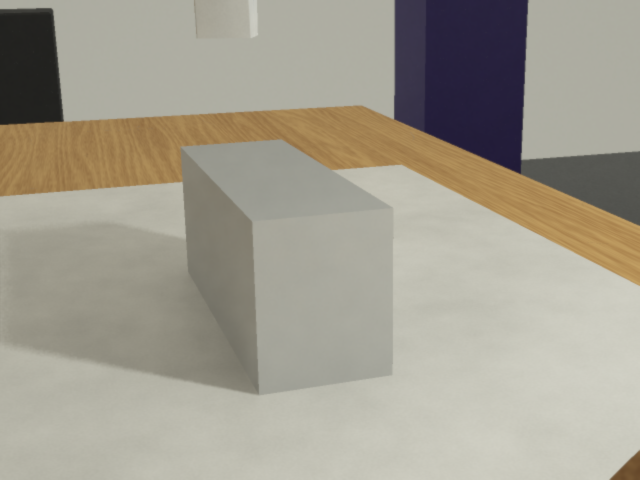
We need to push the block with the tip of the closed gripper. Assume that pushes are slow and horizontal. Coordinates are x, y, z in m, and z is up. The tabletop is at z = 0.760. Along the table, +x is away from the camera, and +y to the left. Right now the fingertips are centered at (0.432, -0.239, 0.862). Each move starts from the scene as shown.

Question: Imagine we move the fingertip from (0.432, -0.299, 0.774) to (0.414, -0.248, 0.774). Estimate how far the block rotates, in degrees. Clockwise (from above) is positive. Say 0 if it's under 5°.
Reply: -26

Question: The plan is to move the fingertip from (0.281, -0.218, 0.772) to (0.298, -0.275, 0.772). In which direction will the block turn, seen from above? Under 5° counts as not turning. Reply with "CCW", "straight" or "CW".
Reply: CCW

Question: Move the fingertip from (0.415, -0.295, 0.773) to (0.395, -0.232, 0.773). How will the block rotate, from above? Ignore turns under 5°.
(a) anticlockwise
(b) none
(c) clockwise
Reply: a
